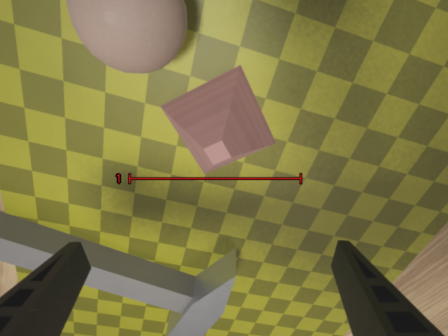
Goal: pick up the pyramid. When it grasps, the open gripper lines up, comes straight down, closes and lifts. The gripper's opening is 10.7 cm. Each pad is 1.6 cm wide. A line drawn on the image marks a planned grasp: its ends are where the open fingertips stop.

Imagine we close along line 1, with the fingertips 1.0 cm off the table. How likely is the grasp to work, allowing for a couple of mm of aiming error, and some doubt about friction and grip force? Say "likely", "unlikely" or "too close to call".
unlikely
